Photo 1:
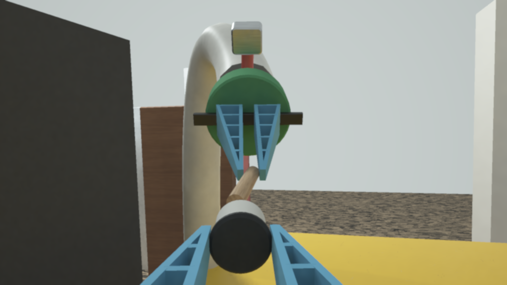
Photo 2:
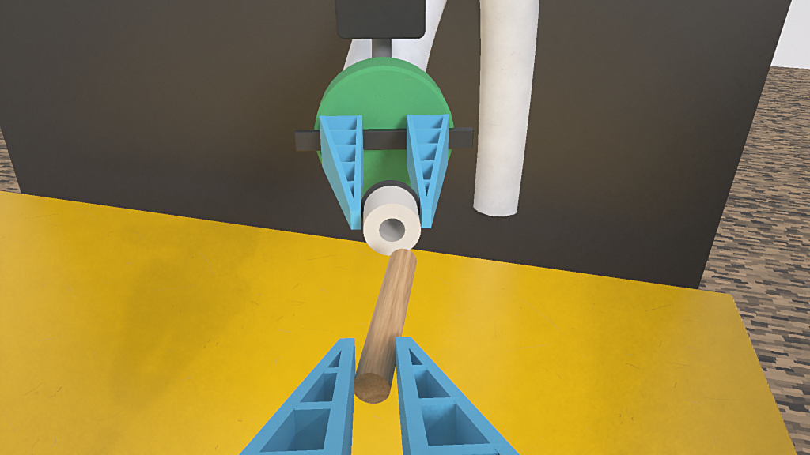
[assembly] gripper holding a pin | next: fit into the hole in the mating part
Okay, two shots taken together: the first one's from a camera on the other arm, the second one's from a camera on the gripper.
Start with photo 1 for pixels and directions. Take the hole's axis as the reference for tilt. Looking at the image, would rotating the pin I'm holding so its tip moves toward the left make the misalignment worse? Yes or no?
Yes

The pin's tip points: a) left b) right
a

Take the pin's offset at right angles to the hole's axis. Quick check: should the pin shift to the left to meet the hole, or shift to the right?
It should shift to the right.

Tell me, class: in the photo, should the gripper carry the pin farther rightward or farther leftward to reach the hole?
It should carry it farther rightward.

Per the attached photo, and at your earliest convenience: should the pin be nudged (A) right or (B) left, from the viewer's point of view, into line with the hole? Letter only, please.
A

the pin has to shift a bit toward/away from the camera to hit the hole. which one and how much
away, 1 mm
